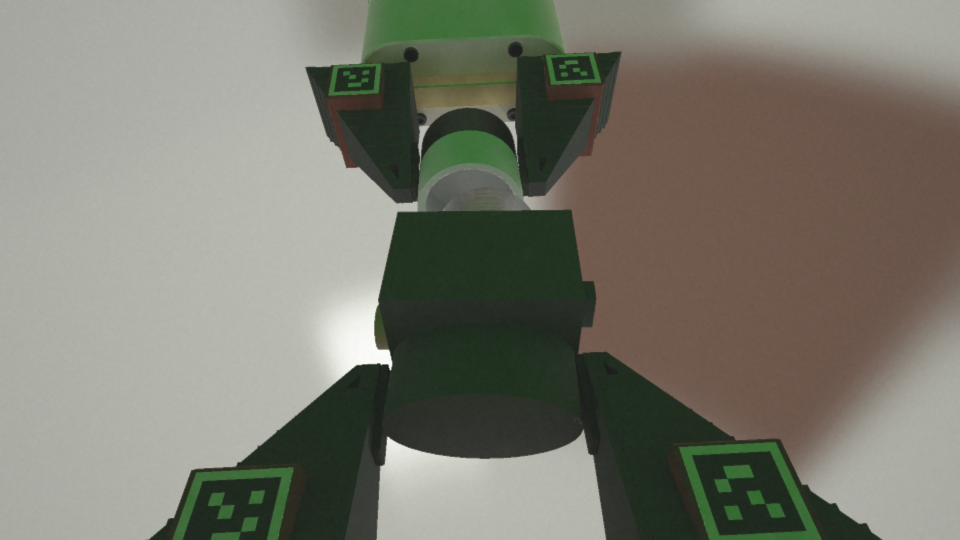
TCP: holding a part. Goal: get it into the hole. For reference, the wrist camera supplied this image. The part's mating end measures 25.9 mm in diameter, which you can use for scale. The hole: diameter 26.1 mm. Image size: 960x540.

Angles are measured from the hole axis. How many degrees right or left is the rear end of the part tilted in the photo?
4° left.

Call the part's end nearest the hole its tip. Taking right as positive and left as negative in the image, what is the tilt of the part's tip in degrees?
4°

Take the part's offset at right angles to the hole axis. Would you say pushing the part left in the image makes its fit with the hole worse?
No

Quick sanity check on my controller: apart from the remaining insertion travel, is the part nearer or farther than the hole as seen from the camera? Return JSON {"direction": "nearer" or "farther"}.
{"direction": "nearer"}

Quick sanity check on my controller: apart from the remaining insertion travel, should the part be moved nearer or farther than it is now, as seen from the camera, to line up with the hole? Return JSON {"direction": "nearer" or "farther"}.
{"direction": "farther"}
